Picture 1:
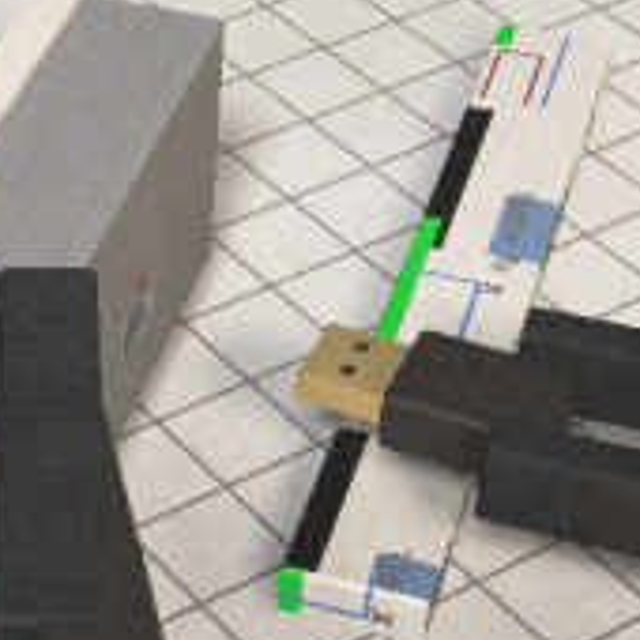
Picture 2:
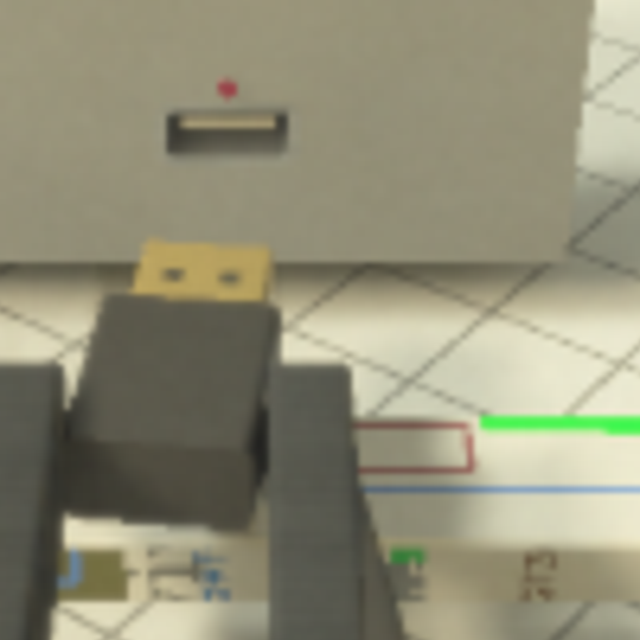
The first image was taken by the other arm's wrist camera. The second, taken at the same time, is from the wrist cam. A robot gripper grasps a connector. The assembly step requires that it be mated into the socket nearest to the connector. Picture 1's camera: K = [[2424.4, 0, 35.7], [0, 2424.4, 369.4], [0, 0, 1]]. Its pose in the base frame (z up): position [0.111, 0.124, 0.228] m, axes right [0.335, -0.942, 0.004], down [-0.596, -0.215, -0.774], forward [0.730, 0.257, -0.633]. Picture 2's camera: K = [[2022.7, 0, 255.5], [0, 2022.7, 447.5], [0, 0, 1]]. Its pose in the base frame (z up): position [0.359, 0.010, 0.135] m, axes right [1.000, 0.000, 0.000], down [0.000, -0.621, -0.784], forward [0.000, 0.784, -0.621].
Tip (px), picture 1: [312, 359]
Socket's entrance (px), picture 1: [139, 313]
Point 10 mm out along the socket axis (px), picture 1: [211, 329]
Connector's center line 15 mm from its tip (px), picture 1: [421, 392]
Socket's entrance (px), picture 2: [227, 134]
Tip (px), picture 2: [209, 263]
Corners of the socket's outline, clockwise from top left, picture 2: [165, 111], [289, 111], [288, 156], [167, 156]
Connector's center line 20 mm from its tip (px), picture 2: [179, 389]
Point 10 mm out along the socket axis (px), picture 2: [226, 184]
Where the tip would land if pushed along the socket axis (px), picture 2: [213, 135]
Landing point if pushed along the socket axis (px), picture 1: [135, 321]
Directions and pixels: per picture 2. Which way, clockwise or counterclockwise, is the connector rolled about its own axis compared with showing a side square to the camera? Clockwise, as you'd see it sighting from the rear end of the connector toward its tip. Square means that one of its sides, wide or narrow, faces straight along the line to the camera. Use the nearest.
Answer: Counterclockwise
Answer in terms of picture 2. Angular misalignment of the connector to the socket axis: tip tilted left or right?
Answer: Right
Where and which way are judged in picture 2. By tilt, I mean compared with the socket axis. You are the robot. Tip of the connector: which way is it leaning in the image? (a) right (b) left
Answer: a
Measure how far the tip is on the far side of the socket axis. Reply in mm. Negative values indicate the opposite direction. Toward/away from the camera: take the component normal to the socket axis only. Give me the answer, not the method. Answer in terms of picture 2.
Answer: 0.2
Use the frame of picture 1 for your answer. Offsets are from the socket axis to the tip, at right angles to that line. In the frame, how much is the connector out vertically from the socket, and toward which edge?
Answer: 1.1 mm, toward the bottom edge
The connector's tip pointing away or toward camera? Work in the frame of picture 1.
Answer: away
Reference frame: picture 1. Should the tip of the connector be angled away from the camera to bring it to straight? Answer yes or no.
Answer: no
